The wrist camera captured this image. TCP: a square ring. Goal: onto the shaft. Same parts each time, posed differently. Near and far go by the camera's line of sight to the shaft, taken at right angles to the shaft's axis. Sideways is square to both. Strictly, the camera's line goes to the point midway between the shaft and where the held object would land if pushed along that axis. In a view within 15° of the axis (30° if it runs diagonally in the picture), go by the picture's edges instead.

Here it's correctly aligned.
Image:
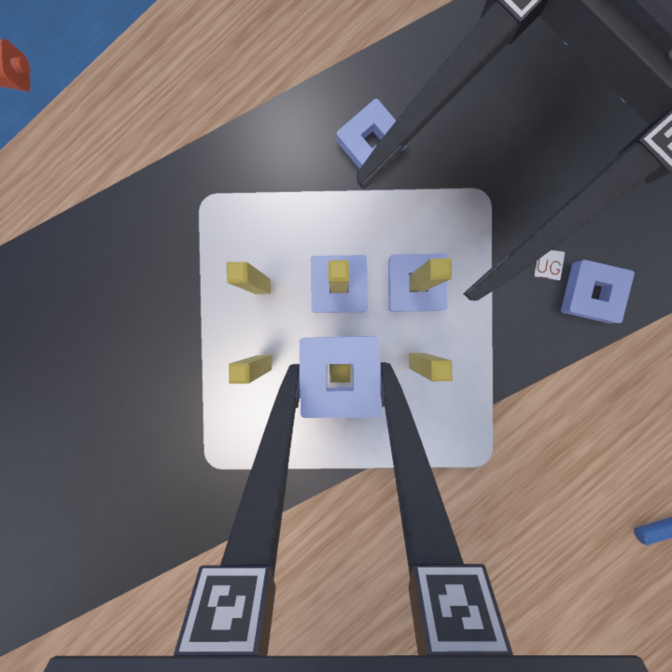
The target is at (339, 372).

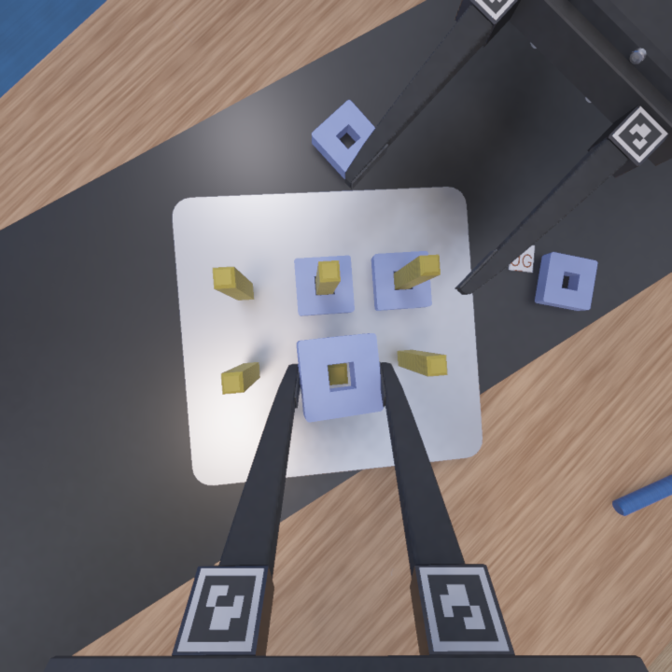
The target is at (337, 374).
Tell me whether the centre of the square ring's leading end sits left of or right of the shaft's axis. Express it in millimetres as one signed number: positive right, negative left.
-0.4
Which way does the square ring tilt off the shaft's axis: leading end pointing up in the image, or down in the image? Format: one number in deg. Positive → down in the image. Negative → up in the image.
1
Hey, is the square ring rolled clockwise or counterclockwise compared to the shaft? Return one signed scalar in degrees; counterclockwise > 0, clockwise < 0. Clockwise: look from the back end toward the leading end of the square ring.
2
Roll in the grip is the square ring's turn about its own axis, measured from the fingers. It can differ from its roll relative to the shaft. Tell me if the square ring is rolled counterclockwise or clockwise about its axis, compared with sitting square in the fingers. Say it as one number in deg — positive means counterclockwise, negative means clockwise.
5
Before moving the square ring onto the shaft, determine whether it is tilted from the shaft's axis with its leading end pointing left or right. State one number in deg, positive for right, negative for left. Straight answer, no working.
-7
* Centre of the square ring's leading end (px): (337, 374)
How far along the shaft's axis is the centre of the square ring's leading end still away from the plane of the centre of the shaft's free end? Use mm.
Unclear when looking along the axis: about 0 to 16 mm. A side view would settle it.

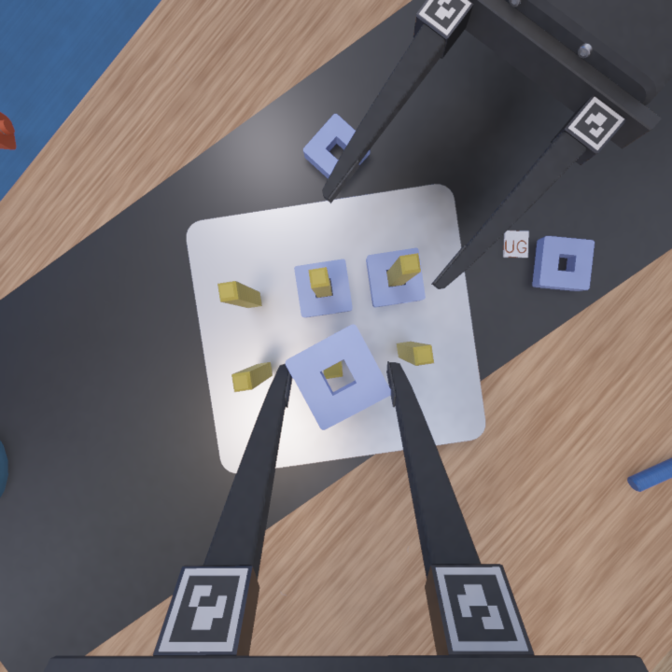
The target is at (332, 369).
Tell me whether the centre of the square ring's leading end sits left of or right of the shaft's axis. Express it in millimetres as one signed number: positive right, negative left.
3.3
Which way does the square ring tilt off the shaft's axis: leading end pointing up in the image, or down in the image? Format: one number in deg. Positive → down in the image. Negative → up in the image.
0
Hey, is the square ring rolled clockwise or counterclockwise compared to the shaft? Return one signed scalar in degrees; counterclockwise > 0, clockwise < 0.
20
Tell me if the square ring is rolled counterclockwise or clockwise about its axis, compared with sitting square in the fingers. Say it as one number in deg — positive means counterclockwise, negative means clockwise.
27
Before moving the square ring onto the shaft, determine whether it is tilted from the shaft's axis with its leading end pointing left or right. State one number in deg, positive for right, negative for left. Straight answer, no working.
0
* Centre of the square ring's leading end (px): (338, 374)
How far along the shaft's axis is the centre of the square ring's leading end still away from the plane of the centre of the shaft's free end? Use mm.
Unclear when looking along the axis: about 17 to 36 mm. A side view would settle it.

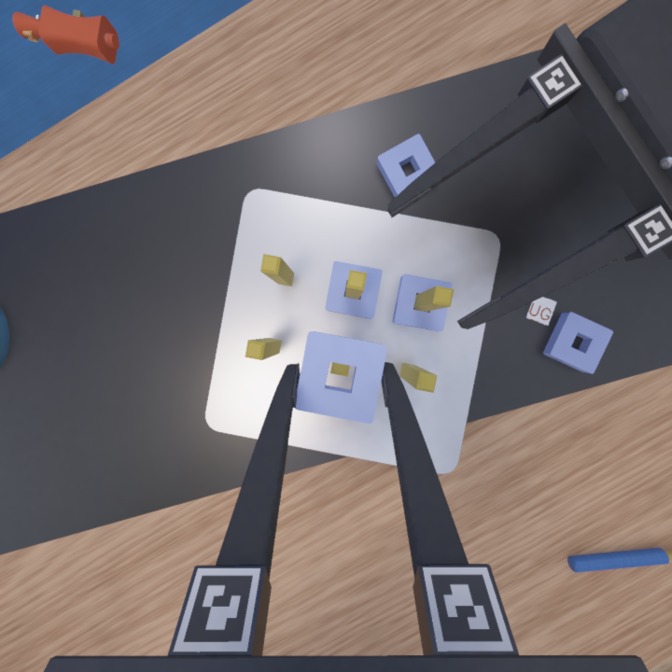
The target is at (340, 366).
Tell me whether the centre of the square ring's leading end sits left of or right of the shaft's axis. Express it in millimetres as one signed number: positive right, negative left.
0.0
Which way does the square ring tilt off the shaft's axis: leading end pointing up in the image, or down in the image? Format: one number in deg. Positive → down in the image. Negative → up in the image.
0
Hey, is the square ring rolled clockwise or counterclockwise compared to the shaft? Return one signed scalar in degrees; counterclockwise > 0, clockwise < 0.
0
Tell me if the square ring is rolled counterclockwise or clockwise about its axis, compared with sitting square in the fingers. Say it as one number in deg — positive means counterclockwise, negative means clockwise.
-11
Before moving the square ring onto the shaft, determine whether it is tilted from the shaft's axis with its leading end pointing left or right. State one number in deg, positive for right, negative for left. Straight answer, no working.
0
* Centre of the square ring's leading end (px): (340, 374)
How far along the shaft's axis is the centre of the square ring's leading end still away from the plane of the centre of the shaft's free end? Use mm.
Unclear when looking along the axis: about 26 to 46 mm. A side view would settle it.

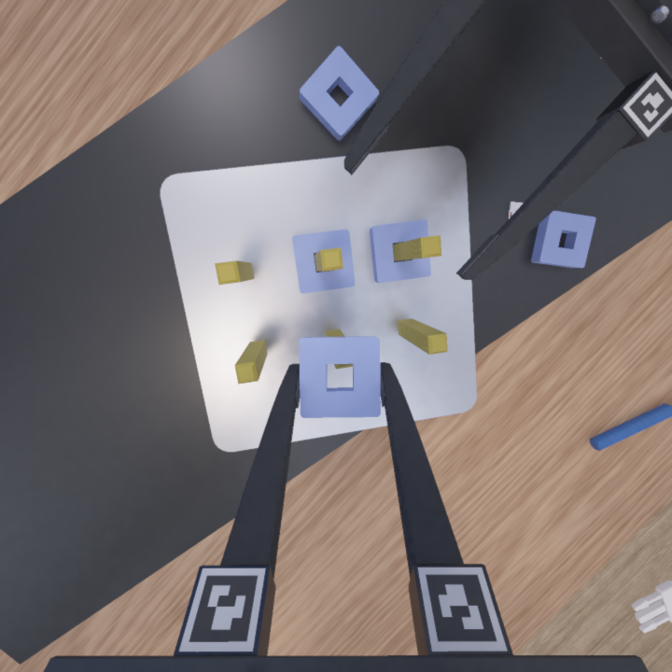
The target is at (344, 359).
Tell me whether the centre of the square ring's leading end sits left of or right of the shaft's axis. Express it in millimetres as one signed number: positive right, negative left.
-5.0
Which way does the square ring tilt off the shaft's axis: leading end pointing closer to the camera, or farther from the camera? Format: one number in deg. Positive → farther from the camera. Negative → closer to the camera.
12
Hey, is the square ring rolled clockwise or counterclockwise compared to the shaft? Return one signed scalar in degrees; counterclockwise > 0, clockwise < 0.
-7
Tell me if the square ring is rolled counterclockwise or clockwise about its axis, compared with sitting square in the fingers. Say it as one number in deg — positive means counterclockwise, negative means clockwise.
0
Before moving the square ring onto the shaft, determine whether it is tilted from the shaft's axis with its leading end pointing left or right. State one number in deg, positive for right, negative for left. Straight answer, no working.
2
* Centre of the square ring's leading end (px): (339, 374)
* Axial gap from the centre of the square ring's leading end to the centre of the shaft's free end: 14.2 mm

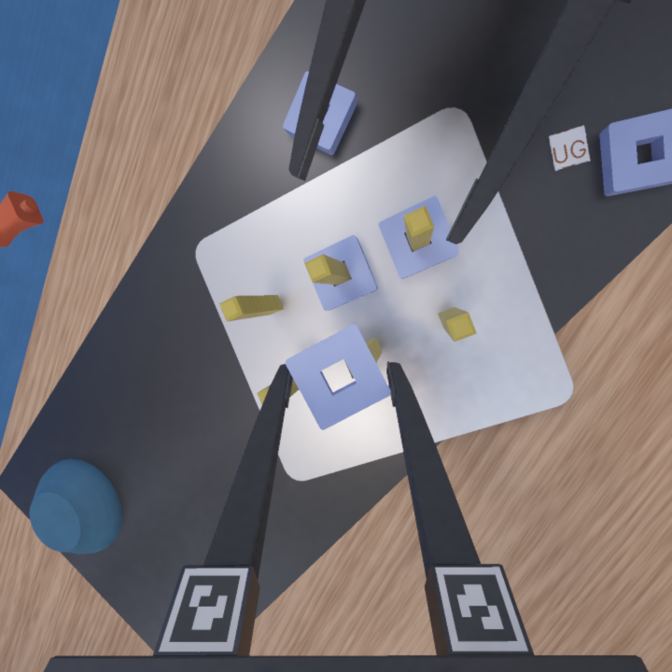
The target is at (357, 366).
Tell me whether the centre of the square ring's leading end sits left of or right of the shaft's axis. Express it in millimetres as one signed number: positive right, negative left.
-7.6
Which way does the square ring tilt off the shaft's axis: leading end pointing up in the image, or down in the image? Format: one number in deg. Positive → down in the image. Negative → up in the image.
6
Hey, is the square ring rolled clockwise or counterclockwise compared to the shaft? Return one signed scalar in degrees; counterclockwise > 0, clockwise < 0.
5
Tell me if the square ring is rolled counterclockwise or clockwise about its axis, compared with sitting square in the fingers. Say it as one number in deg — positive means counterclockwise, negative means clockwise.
27
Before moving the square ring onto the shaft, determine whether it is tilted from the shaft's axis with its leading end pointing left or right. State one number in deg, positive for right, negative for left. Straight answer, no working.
-12
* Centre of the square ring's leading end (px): (338, 374)
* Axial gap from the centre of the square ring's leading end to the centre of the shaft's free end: 4.0 mm

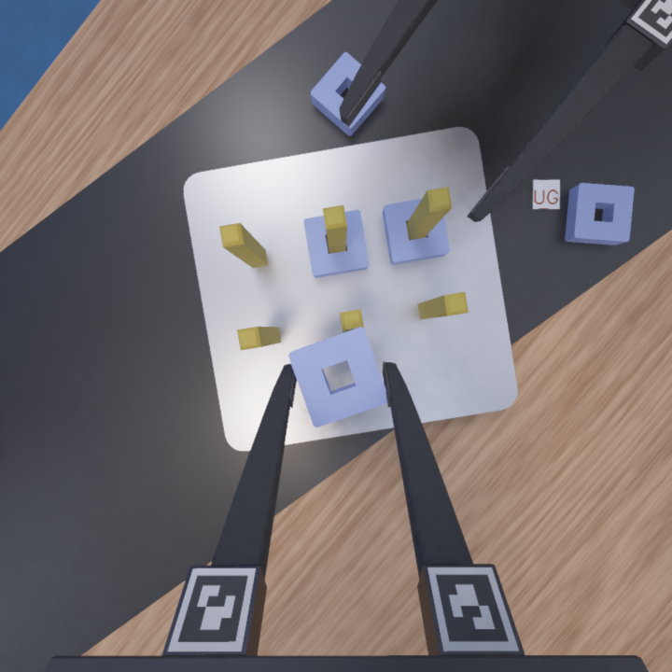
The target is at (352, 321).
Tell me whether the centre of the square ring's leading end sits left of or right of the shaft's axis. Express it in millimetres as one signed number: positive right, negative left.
-5.9
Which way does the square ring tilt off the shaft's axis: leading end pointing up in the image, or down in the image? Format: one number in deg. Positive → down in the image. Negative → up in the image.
0
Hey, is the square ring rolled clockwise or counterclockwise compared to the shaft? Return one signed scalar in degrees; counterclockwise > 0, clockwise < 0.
10
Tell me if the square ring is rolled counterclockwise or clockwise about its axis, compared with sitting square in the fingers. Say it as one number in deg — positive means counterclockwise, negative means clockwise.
19
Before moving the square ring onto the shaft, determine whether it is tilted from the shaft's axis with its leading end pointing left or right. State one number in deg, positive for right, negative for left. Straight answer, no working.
0
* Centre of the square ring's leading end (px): (338, 374)
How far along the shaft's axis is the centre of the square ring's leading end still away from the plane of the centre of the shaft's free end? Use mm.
Unclear when looking along the axis: about 0 to 13 mm. A side view would settle it.

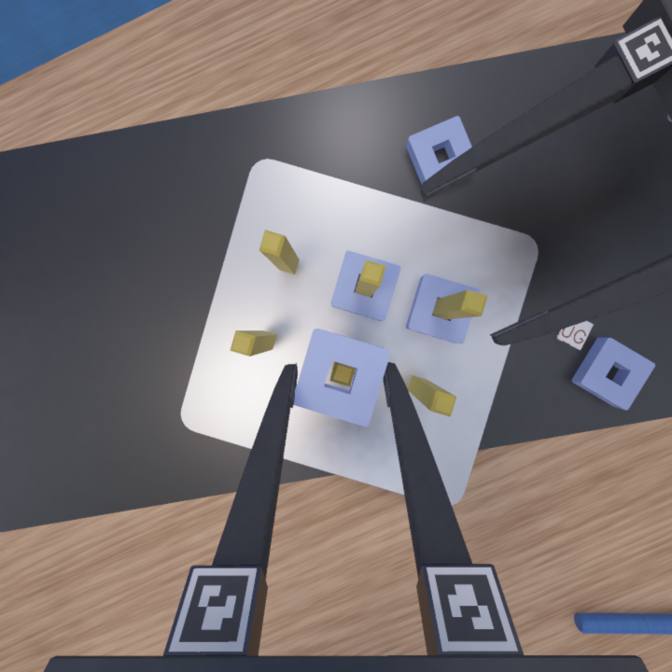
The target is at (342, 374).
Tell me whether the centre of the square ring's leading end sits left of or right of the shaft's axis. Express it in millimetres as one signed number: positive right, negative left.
-0.9
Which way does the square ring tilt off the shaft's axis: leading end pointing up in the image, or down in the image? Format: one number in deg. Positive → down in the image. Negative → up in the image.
0
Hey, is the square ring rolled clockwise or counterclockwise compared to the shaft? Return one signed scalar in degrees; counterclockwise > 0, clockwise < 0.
0
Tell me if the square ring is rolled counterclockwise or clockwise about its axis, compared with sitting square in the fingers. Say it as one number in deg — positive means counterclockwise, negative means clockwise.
-17
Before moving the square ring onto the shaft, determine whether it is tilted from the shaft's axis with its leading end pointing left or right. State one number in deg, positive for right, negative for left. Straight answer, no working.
0
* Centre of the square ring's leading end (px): (340, 374)
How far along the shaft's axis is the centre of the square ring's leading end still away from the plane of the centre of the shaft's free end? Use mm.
Unclear when looking along the axis: about 0 to 13 mm. A side view would settle it.
